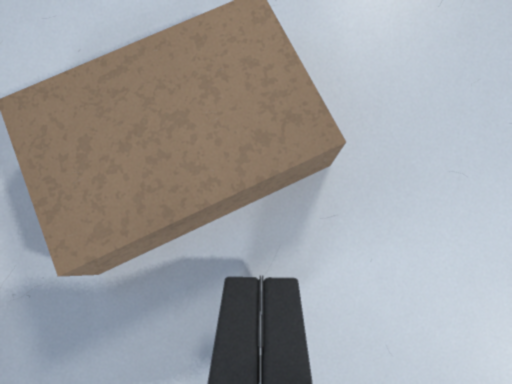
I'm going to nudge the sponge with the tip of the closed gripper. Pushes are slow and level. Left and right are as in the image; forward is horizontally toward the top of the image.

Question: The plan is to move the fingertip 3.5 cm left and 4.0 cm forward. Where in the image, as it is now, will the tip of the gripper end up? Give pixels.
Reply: [171, 192]

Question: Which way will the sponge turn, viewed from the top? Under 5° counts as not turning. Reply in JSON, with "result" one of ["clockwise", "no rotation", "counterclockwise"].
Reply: {"result": "clockwise"}
